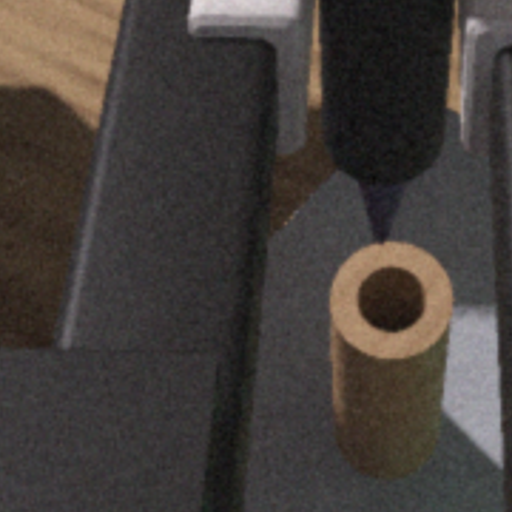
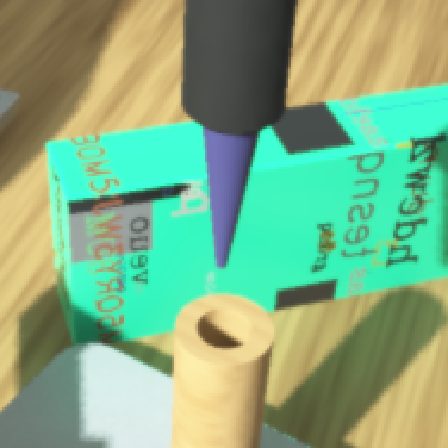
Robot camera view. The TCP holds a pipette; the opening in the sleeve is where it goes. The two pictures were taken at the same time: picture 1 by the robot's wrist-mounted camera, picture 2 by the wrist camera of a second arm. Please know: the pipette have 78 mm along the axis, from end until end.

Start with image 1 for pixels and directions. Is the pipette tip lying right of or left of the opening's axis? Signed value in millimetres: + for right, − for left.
-1
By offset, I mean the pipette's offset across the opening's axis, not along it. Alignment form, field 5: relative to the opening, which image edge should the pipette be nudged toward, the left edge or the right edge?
Right edge
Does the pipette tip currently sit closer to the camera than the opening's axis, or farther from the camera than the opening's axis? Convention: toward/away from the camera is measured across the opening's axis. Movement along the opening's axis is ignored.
farther
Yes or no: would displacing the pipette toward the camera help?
Yes
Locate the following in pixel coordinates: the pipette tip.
[381, 238]
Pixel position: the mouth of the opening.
[391, 299]
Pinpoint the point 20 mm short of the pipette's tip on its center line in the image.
[383, 144]
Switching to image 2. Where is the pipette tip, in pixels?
[221, 264]
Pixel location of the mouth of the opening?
[224, 328]
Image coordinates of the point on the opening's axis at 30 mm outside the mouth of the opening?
[240, 135]
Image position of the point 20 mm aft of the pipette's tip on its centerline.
[231, 125]
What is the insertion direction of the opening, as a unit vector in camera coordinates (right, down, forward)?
[-0.04, 0.74, 0.67]
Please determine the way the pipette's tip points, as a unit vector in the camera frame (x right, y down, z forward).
[-0.04, 0.74, 0.67]
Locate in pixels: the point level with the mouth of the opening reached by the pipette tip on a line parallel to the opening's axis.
[216, 336]
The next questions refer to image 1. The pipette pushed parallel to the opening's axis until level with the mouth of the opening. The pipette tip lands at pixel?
[379, 287]
